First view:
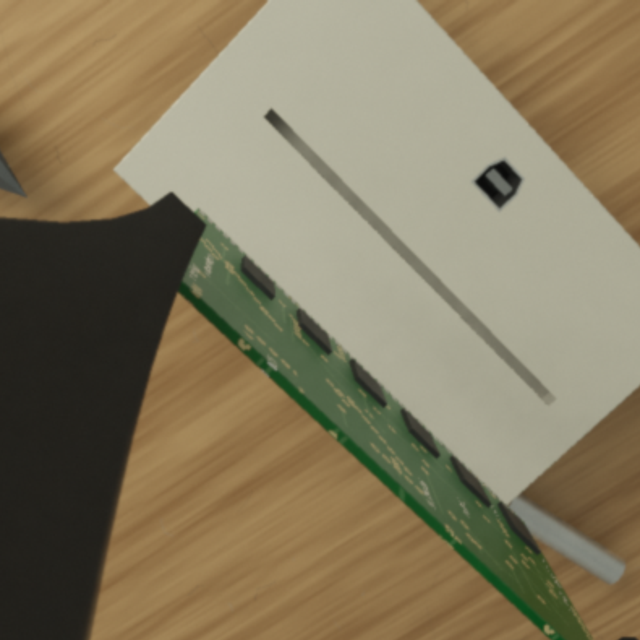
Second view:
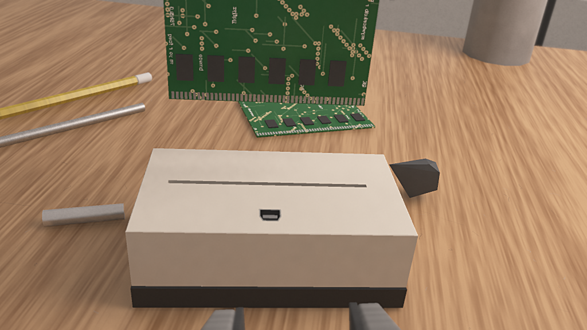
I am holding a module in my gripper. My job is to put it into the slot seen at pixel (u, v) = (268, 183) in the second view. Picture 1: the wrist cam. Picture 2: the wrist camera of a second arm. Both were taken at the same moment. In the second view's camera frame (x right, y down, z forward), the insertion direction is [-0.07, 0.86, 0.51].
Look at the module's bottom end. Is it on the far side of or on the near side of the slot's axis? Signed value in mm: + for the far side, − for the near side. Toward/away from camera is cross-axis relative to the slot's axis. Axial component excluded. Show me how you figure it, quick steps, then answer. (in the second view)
The second view: leading end at (268, 102), slot at (268, 183)
The first view: leading end at (366, 375), slot at (416, 264)
Let g be the gap along the axis, d the offset away from the second view's camera, and s the offset to the right in the second view
s ≈ -2.2 mm
In the second view it looks 39.0 mm out along the axis: 0.85 g + 0.53 d = 39.0
In the first view it looks -21.4 mm across the axis (right is positive): -1.0 d - 0.04 s = -21.4
Solving: g = 32.5 mm, d = 21.5 mm
=> 21.5

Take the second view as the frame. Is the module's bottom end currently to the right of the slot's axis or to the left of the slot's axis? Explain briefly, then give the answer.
Leading end at (268, 102), slot at (268, 183)
Gap along the axis ≈ 32.6 mm
Pushed straight in, it lands at (265, 161)
Its miss has a component of 4.5 px left
Scale that way ≈ 2.04 px/mm
Offset = 4.5 / 2.04 = 2.2 mm
=> left
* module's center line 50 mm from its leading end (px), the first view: (399, 467)
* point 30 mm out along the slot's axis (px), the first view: (439, 291)
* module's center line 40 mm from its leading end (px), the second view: (271, 18)
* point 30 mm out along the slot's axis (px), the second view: (271, 127)
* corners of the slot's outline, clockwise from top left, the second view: (171, 180), (363, 184), (364, 187), (170, 183)
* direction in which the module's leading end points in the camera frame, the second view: [-0.07, 0.86, 0.51]
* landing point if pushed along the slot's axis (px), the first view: (352, 334)
